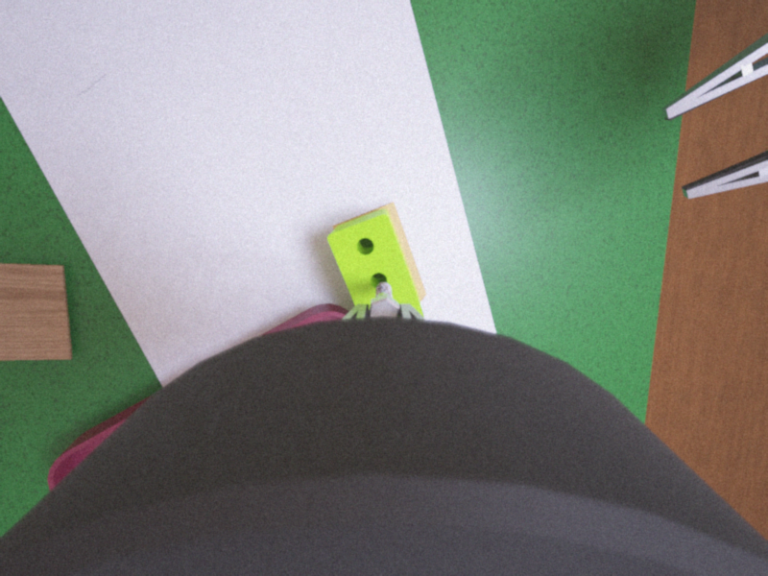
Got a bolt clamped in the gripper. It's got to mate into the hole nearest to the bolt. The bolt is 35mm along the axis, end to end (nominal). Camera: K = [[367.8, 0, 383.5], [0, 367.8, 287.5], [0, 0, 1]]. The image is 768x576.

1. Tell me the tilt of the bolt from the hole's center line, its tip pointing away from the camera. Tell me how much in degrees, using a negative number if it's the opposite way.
0
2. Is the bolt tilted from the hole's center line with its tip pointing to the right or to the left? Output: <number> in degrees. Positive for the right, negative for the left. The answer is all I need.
0
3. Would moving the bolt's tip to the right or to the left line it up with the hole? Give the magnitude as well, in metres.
0.0026 m left
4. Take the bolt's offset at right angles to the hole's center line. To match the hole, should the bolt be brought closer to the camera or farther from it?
Closer
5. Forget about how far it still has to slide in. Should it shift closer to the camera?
Yes
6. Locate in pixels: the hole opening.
(378, 280)
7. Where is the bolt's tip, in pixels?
(383, 289)
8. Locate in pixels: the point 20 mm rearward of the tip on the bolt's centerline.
(383, 302)
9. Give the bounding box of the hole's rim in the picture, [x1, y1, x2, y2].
[370, 272, 387, 289]
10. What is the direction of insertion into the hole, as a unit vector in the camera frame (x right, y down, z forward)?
[0.00, -0.29, 0.96]
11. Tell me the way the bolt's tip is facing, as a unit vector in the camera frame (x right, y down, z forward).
[-0.01, -0.29, 0.96]
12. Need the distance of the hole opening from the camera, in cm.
19.7 cm
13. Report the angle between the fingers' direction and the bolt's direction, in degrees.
0
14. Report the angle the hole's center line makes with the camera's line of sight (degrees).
16
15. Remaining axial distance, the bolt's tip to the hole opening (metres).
0.0094 m
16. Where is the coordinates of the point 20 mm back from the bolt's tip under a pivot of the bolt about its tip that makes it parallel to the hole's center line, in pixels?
(383, 302)
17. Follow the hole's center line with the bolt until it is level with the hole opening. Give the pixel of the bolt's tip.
(383, 284)
